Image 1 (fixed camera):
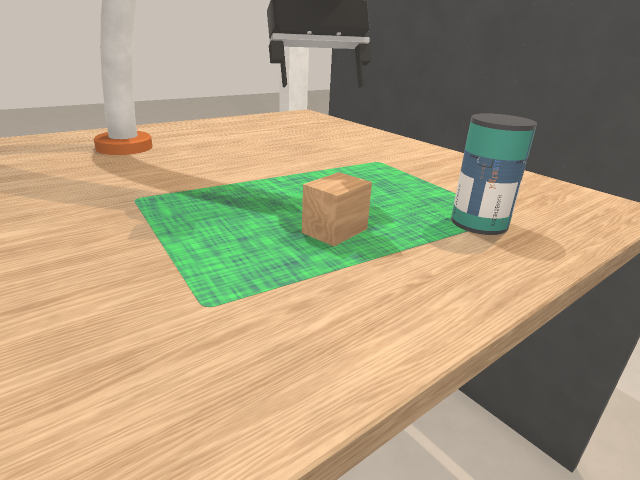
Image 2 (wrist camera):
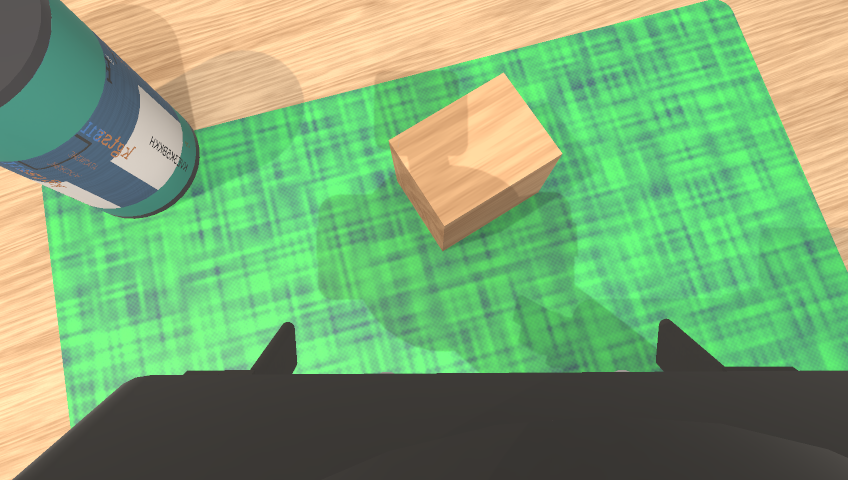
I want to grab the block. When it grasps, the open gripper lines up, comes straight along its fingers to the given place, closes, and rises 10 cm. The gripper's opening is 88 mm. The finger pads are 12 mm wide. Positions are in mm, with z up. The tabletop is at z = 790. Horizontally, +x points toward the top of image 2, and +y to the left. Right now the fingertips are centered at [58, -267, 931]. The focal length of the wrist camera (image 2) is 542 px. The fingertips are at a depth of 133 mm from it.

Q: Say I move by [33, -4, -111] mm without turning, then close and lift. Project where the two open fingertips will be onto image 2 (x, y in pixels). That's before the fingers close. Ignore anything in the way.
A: [370, 275] and [562, 273]

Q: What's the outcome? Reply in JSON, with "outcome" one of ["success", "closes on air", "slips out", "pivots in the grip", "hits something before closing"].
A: {"outcome": "closes on air"}

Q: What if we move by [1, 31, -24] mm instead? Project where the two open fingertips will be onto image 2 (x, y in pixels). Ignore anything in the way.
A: [210, 343] and [512, 340]

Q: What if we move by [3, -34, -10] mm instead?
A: [436, 334] and [772, 331]

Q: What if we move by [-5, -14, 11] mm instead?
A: [343, 364] and [739, 361]

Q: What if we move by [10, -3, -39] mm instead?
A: [338, 316] and [614, 313]

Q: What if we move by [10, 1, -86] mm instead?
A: [349, 324] and [567, 322]

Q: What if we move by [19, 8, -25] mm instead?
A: [293, 280] and [588, 277]

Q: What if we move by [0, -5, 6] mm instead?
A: [309, 343] and [686, 340]
